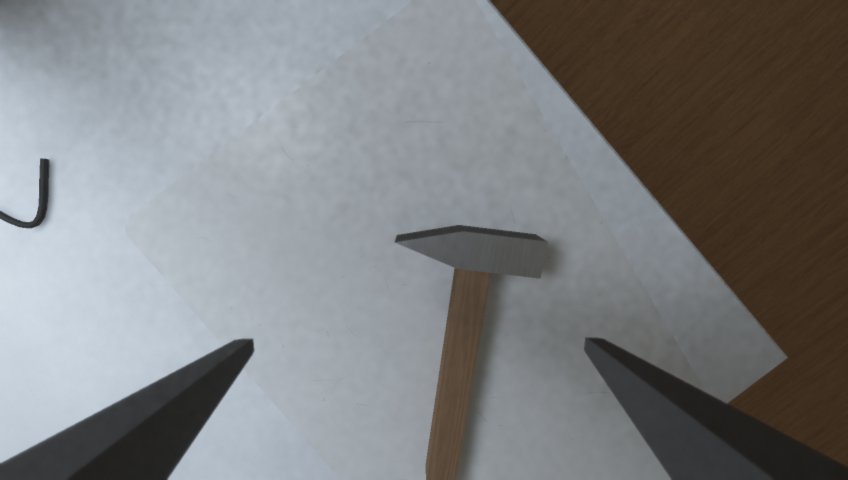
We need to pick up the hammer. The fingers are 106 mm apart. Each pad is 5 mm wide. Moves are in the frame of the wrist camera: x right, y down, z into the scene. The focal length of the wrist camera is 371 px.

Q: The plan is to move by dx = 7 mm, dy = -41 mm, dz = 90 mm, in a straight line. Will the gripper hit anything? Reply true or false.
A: false

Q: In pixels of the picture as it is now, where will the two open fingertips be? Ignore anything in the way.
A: (339, 226) and (527, 226)

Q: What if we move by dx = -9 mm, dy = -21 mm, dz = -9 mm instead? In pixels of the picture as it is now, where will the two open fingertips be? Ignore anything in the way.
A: (211, 281) and (568, 280)

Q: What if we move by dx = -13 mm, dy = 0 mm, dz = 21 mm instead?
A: (244, 328) and (526, 327)

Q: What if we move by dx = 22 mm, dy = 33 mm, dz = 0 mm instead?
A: (322, 447) and (652, 445)

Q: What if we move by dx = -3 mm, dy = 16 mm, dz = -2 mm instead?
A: (240, 396) and (577, 394)

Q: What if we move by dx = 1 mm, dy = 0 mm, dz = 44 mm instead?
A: (302, 316) and (544, 315)

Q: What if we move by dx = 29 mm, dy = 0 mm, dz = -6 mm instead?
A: (339, 351) and (687, 350)

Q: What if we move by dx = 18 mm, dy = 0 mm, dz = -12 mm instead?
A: (296, 356) and (664, 355)
